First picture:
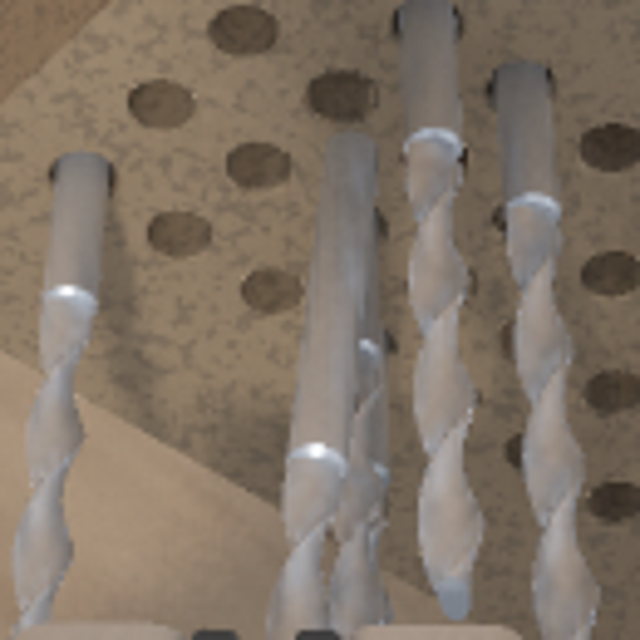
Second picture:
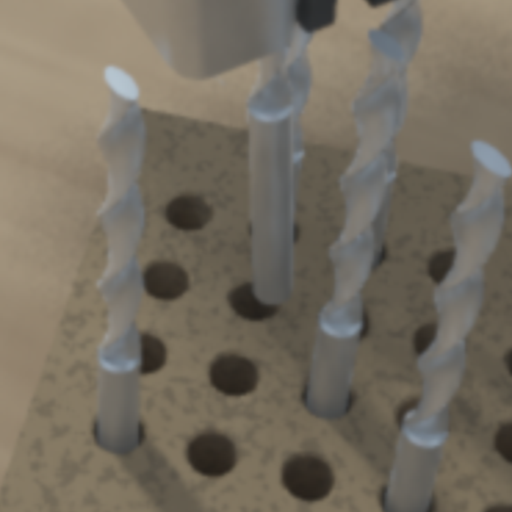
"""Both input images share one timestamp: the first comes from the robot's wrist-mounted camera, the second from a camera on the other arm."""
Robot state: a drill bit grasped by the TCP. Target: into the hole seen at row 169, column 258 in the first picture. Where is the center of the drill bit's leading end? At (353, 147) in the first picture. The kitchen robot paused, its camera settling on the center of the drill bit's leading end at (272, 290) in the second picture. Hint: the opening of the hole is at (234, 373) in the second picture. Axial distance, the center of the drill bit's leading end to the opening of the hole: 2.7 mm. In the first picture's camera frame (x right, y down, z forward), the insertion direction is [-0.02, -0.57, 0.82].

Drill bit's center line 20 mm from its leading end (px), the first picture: (324, 402)
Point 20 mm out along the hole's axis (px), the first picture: (251, 419)
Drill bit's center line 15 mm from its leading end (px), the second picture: (271, 182)
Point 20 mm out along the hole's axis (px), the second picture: (248, 223)
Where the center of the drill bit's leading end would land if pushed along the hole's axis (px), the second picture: (270, 309)
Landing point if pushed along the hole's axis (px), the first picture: (352, 117)
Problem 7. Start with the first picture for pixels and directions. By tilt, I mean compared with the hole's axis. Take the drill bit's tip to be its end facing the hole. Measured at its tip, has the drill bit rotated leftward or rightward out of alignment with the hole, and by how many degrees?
Rightward, 5°
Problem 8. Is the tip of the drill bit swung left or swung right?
It's swung right.
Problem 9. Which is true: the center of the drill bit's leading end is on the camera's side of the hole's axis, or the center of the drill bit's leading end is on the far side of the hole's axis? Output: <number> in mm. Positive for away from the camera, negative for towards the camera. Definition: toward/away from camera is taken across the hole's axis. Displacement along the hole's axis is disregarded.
-4.4
